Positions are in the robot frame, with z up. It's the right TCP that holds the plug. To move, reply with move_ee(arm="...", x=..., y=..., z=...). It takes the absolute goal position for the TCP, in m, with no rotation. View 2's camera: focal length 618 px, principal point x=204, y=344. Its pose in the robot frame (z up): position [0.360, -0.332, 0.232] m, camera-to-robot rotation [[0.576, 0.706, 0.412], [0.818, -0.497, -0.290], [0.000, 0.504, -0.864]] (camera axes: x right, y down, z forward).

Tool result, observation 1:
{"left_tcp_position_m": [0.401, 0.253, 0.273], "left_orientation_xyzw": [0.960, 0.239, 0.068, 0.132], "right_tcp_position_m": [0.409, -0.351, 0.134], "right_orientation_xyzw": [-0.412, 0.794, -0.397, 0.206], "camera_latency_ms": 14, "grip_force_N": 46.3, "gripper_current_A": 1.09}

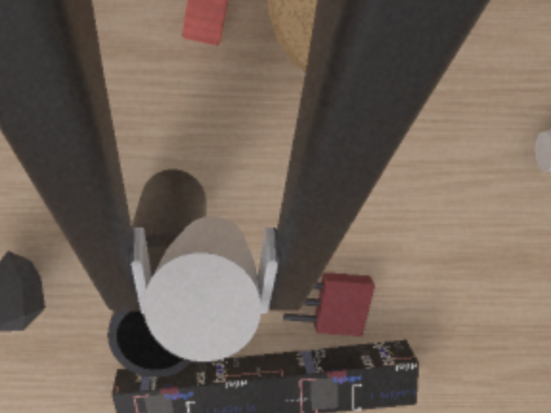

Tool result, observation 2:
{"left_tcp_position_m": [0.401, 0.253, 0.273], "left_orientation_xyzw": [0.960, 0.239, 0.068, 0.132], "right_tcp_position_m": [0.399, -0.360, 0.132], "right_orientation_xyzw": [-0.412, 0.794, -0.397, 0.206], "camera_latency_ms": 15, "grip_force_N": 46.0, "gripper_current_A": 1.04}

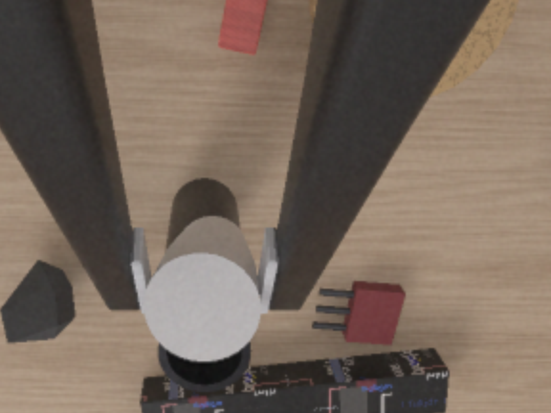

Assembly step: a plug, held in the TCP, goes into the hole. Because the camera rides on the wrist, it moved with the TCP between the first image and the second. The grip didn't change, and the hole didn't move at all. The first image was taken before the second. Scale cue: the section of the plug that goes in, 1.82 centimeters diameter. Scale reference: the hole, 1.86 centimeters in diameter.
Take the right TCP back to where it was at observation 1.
move_ee(arm="right", x=0.409, y=-0.351, z=0.134)
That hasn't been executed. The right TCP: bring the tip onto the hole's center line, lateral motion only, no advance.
move_ee(arm="right", x=0.423, y=-0.379, z=0.132)
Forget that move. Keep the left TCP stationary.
move_ee(arm="left", x=0.401, y=0.253, z=0.273)
